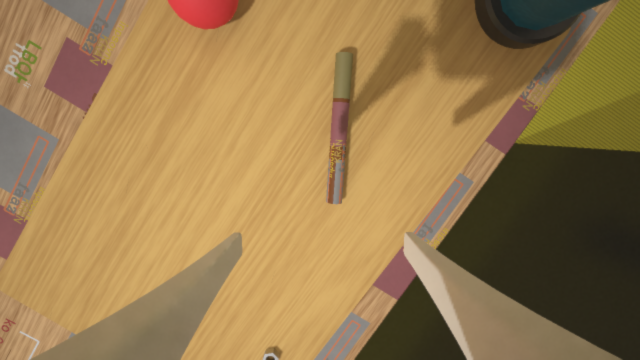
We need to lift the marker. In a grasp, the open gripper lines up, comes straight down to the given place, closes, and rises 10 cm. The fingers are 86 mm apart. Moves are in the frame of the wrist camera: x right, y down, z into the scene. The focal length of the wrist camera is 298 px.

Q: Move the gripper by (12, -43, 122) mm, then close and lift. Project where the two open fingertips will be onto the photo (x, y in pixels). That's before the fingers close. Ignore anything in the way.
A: (288, 170) and (380, 170)

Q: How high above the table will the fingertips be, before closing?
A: 19 mm

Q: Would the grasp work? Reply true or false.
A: false
